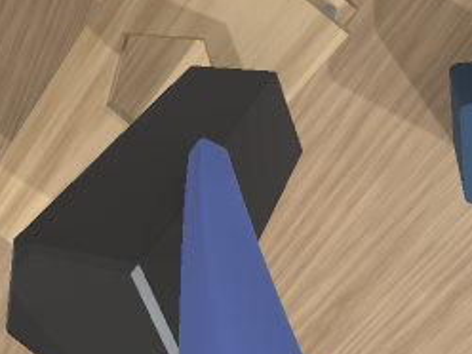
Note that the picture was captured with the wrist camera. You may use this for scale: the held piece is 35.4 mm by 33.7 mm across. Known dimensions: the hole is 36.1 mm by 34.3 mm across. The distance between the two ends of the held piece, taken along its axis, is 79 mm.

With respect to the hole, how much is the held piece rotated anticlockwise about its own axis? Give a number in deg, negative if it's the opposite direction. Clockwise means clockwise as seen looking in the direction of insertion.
2

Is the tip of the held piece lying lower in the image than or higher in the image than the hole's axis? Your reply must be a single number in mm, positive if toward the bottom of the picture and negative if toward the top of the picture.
2.1

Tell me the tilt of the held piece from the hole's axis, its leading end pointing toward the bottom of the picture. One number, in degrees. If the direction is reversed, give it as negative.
-6

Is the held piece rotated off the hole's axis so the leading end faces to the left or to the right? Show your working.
Leading end at (236, 121)
50 mm back along its center line: (157, 229)
If it were straight, that would be at (179, 211)
The difference has a component of 23.3 px to the left
At about 4.97 px/mm, that's 23.3 / 4.97 = 4.7 mm
Its rear end leans asin(4.7 / 50) = 5° that way, so its leading end points to the right
Final answer: right

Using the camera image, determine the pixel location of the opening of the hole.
(163, 92)

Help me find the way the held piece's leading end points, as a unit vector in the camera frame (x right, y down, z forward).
[0.38, -0.47, 0.80]

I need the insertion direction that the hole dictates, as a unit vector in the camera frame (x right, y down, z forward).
[0.29, -0.39, 0.87]

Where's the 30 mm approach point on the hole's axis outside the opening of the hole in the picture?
(124, 130)

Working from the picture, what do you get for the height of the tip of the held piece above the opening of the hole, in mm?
11.0 mm

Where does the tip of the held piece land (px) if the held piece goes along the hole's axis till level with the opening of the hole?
(244, 107)
